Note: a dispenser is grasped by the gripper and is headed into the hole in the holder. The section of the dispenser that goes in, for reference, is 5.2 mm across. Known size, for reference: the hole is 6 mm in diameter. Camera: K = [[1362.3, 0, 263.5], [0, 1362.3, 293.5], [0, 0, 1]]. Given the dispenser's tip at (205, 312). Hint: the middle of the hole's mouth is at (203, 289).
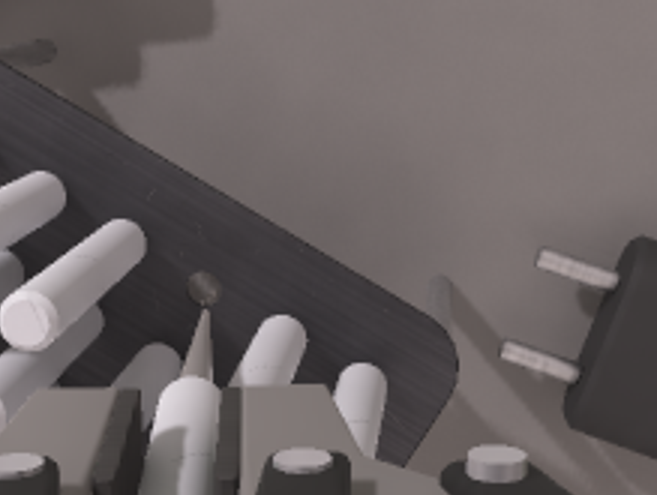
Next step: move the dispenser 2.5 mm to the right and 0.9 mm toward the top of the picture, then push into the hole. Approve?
No. That move goes the wrong way. Tilt the dispenser's rear end 9° to the left, pivoting on its tip. Move the dispenser 2.5 mm to the left and 0.9 mm toward the top of the picture. Then push it straight in.
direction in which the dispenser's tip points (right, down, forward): [-0.01, -0.21, 0.98]
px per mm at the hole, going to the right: 6.0
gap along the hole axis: 11.0 mm
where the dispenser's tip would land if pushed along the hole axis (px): (218, 295)
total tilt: 9°
